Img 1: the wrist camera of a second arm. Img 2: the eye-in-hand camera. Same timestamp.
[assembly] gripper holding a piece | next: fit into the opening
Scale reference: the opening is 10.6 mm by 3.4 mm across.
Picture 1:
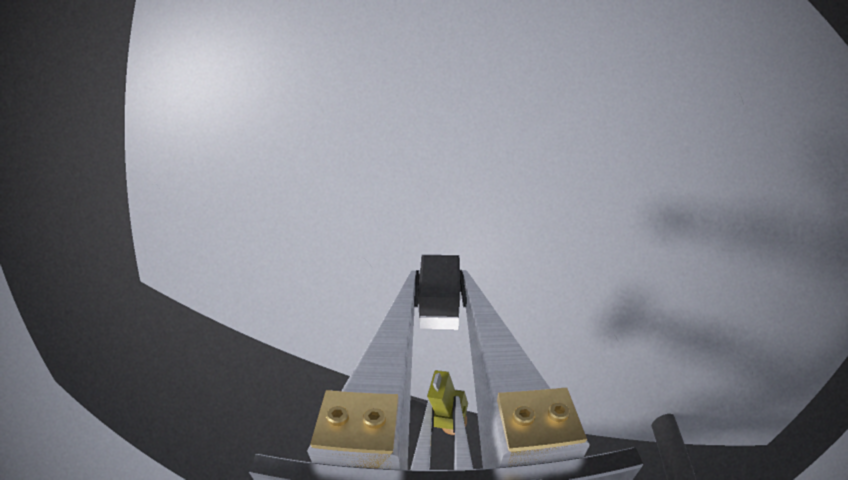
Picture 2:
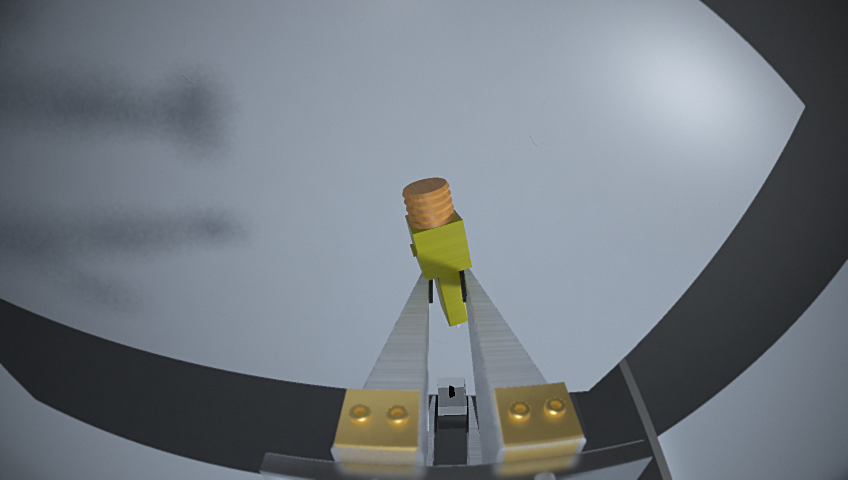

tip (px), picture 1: [435, 378]
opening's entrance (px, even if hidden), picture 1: [439, 307]
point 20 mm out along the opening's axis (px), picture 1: [439, 330]
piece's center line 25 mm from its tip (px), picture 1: [443, 396]
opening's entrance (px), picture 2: [451, 391]
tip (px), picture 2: [456, 323]
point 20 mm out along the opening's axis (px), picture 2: [452, 368]
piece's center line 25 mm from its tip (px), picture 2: [447, 282]
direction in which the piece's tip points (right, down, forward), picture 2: [0.21, 0.88, 0.43]
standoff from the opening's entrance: 59.6 mm
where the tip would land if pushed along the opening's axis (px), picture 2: [455, 401]
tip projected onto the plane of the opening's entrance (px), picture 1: [435, 321]
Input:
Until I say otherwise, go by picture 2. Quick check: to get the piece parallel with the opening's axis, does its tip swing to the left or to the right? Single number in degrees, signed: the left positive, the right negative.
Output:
10.8
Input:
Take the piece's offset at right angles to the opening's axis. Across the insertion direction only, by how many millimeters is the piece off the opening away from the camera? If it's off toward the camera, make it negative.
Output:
-8.0 mm
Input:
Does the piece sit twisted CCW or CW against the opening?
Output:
It sits twisted 12.1° CCW.
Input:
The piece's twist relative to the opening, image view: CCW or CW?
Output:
CCW
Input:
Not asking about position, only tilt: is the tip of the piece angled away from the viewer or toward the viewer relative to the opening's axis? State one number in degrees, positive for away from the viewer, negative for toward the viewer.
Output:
2.6
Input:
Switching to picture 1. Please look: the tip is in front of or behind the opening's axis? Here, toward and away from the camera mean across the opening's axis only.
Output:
in front
